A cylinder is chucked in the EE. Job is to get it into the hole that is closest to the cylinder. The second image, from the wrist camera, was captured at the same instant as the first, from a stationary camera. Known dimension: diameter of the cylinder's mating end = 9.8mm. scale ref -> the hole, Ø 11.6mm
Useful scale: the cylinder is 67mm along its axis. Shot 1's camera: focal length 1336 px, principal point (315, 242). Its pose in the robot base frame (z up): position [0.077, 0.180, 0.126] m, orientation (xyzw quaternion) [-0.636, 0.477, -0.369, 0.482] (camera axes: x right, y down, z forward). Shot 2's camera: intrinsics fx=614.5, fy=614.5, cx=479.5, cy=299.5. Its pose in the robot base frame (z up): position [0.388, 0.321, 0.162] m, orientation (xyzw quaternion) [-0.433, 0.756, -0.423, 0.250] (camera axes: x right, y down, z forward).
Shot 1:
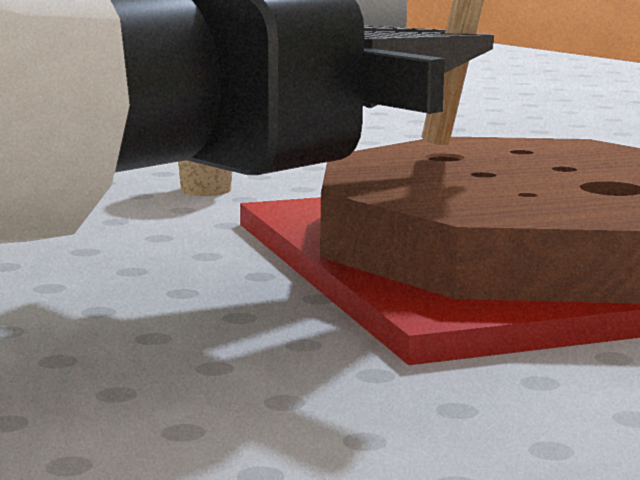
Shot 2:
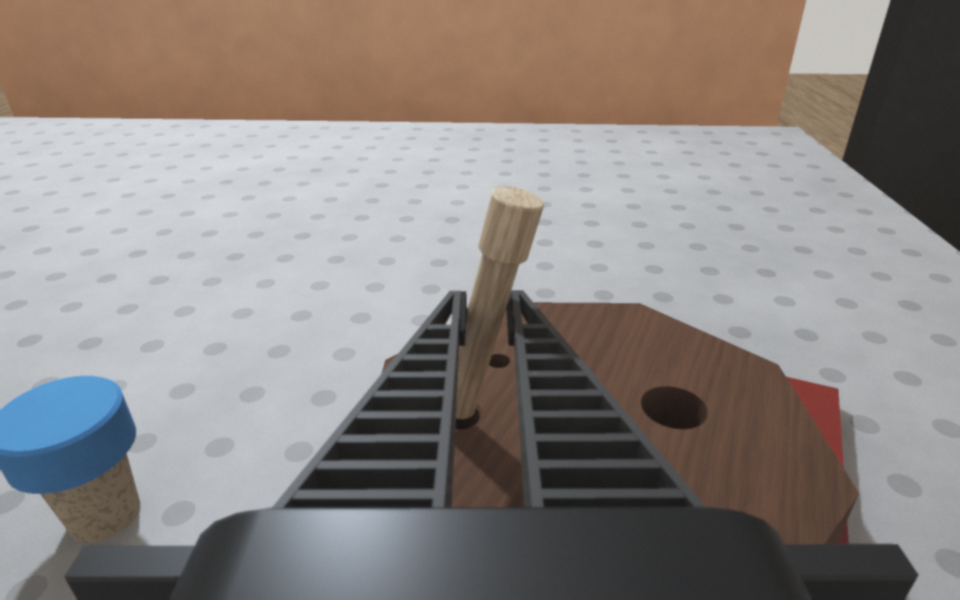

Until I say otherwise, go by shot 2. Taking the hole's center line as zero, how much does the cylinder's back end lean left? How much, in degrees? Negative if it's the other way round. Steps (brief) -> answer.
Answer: Leading end at (458, 407)
50 mm back along its center line: (501, 257)
If it were straight, that would be at (452, 252)
The difference has a component of 48.8 px right
At about 4.02 px/mm, that's 48.8 / 4.02 = 12.1 mm
Its back end leans asin(12.1 / 50) = 14° that way, so its leading end points left
Final answer: -14
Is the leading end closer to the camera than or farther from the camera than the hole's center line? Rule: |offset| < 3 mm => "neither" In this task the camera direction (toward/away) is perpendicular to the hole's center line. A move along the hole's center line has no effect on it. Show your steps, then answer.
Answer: Shot 2: leading end at (458, 407), hole at (460, 413)
Shot 1: leading end at (435, 139), hole at (444, 157)
Let g be the gap along the axis, d the offset away from shot 2's camera, and s the offset to the right in shot 2
s ≈ -0.7 mm
In shot 2 it looks 2.0 mm out along the axis: 0.75 g + 0.66 d = 2.0
In shot 1 it looks 5.9 mm out along the axis: 0.98 g + 0.16 d - 0.12 s = 5.9
Solving: g = 6.7 mm, d = -4.6 mm
Final answer: Closer
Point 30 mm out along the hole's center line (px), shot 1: (447, 68)
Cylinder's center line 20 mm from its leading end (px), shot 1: (448, 82)
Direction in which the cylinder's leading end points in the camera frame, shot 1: [-0.18, 0.89, 0.42]
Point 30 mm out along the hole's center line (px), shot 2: (457, 331)
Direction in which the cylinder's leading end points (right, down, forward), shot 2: [-0.23, 0.83, 0.50]
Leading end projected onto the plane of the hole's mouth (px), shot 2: (458, 424)
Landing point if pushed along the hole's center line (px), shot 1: (434, 158)
